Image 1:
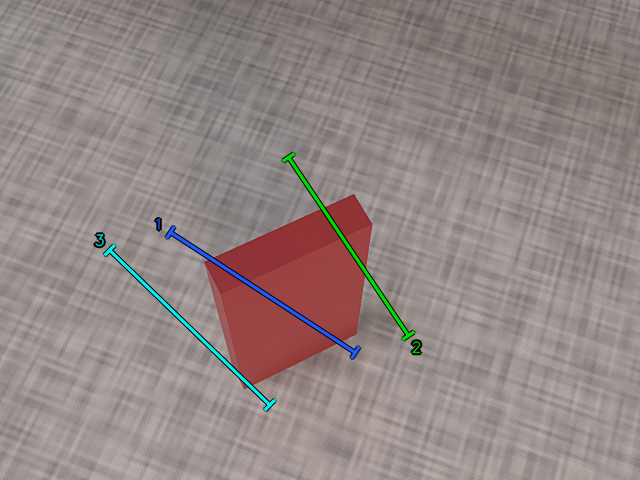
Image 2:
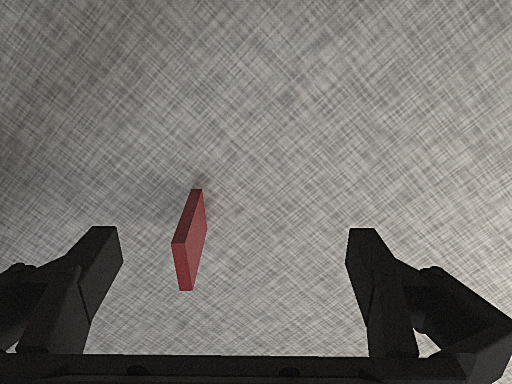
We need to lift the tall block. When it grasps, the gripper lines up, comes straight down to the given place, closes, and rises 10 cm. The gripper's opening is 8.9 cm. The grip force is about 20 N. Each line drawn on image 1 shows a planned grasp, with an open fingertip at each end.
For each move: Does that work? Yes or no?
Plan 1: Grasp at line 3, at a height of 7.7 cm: No
